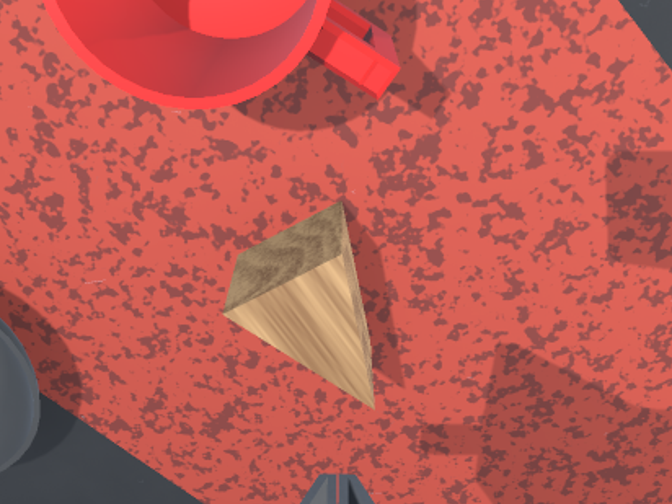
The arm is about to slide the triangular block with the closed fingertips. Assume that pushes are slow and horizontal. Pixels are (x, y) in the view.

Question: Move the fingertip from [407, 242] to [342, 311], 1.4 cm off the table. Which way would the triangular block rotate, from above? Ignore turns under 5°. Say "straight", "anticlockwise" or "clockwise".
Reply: clockwise
